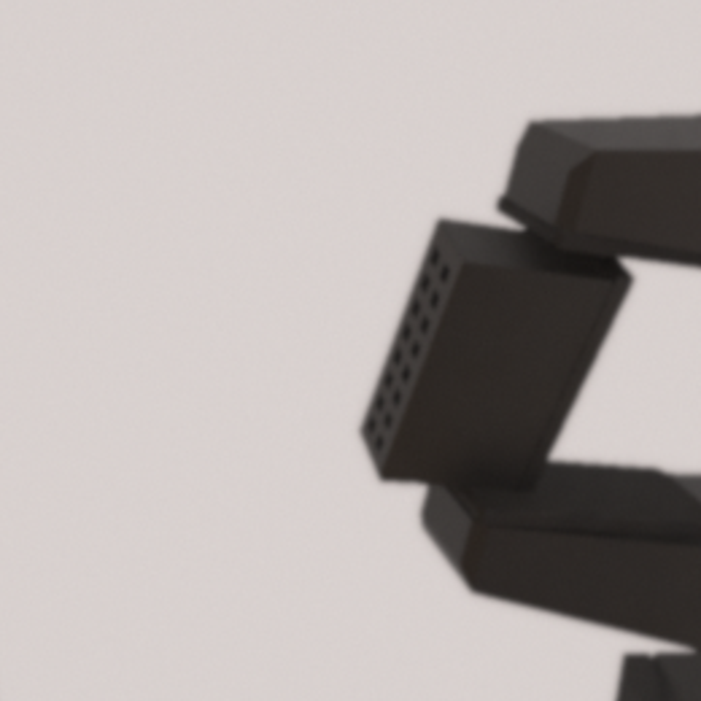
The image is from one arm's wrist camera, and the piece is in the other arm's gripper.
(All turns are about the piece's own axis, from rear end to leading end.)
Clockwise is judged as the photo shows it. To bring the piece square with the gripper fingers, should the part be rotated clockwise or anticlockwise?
anticlockwise
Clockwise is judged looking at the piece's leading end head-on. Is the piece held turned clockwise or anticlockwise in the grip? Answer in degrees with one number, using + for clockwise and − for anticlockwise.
14
